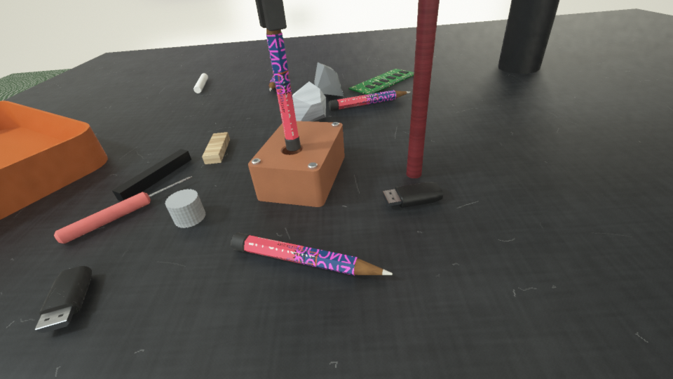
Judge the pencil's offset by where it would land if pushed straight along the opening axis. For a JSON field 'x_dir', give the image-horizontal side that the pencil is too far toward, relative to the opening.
right

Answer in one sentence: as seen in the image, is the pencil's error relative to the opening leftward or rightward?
Its error is rightward.
